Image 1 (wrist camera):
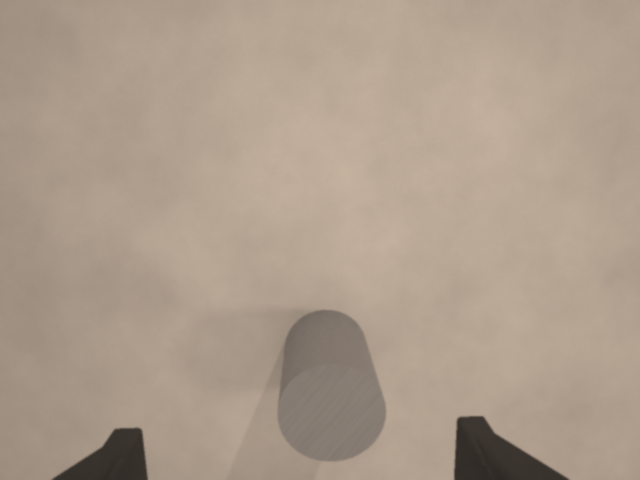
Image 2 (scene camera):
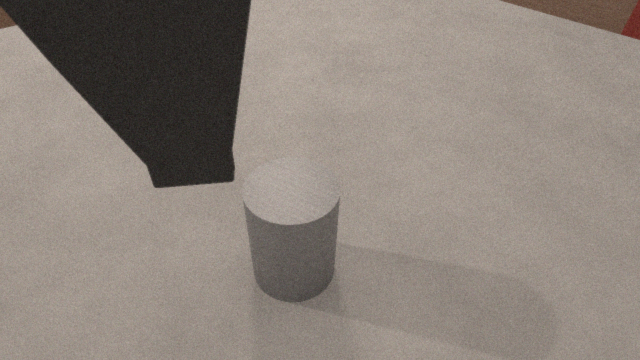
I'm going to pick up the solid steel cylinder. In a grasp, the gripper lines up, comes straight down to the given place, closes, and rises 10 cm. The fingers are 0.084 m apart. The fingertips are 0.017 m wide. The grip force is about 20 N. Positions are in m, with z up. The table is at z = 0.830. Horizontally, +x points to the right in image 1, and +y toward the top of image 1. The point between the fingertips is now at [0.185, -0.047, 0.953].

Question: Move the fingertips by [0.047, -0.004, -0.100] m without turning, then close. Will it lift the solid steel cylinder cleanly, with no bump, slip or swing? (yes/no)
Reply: no
